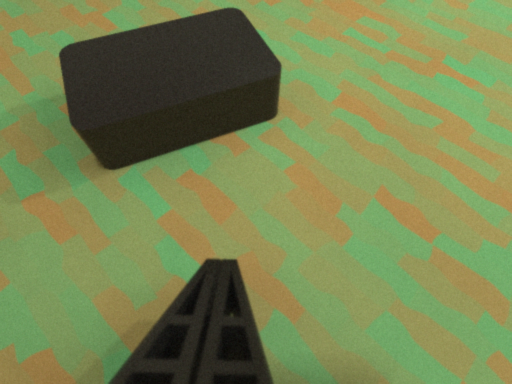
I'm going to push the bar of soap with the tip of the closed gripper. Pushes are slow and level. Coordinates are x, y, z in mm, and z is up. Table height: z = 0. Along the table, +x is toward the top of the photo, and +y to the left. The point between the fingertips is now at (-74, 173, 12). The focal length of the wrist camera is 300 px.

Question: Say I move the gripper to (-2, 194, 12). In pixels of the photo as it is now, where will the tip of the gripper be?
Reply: (182, 104)

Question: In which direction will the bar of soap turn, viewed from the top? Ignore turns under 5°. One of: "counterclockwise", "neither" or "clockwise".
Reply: neither
